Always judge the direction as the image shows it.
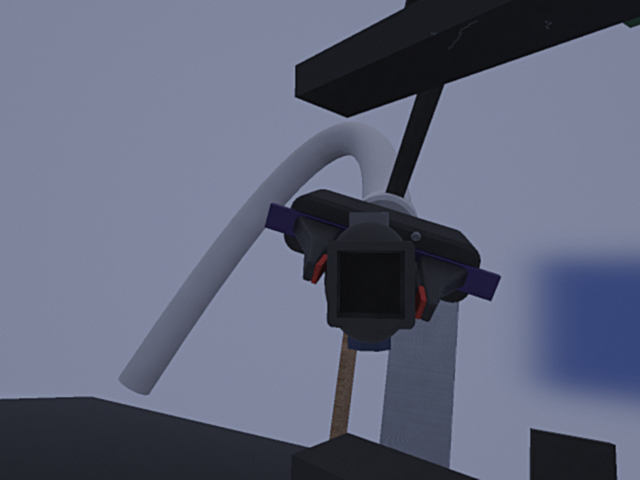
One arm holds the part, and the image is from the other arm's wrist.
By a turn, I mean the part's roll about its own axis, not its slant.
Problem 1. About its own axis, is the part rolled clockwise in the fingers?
No

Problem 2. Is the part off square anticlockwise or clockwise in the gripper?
Anticlockwise
